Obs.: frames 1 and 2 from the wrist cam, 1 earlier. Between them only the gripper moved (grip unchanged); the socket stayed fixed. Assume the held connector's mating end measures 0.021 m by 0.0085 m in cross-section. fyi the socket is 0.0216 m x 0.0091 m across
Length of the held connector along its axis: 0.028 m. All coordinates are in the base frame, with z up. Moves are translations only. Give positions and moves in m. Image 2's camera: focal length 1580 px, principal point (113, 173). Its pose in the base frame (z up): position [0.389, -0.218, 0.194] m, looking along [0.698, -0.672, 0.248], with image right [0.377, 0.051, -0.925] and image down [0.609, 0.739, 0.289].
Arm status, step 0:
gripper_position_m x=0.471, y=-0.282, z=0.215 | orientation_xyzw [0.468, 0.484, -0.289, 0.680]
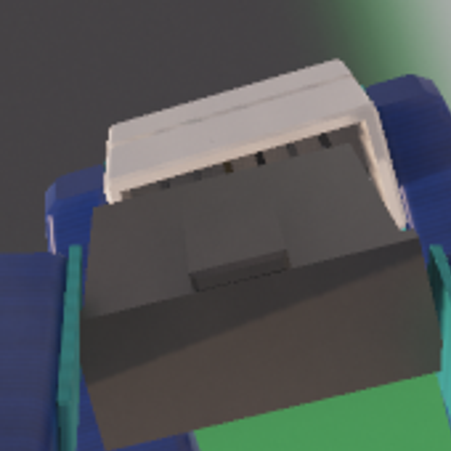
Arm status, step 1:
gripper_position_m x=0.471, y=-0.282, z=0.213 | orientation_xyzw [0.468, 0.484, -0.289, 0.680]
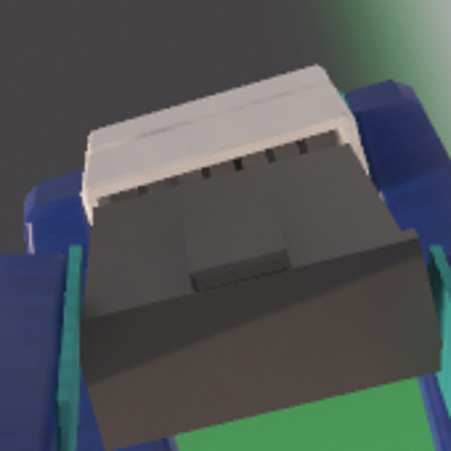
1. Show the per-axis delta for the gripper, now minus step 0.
x=0.000, y=0.000, z=-0.002
